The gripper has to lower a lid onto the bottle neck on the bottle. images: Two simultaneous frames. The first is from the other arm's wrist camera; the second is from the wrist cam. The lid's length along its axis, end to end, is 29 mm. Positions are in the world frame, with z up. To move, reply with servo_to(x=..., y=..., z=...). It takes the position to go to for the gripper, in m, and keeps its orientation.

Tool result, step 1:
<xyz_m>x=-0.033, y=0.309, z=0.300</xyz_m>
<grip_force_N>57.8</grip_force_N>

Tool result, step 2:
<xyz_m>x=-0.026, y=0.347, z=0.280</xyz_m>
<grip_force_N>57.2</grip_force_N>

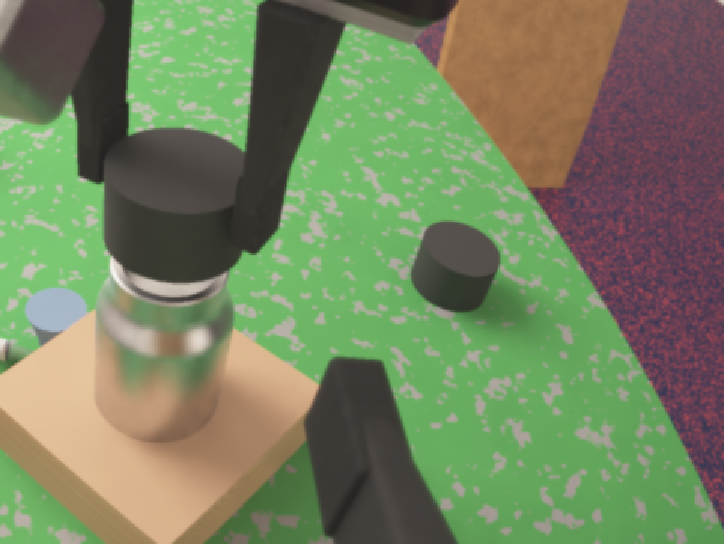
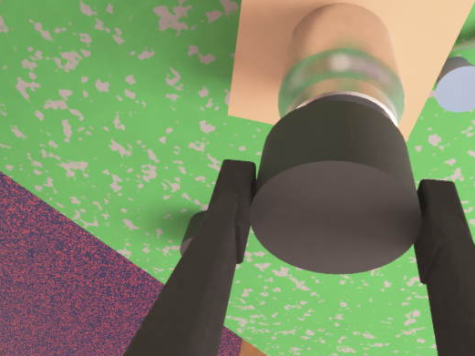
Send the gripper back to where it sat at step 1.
servo_to(x=-0.033, y=0.309, z=0.300)
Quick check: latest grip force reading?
57.2 N
